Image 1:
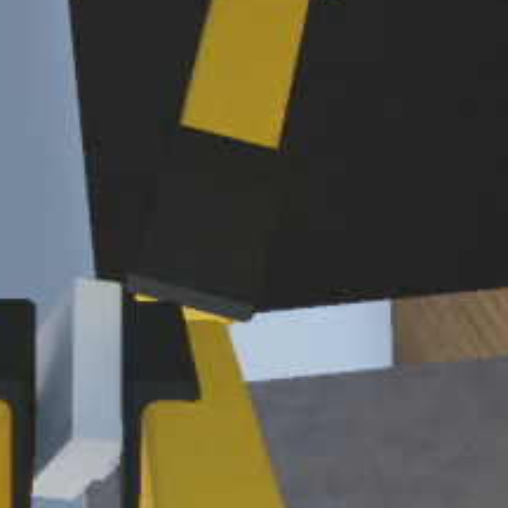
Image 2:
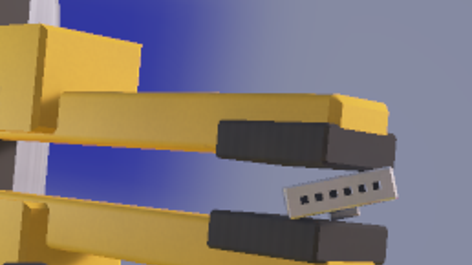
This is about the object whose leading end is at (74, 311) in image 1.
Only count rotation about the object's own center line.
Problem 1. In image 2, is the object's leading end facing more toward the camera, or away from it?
Toward
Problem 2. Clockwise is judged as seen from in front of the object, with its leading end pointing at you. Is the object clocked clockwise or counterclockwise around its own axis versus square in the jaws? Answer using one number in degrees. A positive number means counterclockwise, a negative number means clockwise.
17
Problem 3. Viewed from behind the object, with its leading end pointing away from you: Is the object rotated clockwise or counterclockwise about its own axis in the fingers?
Clockwise
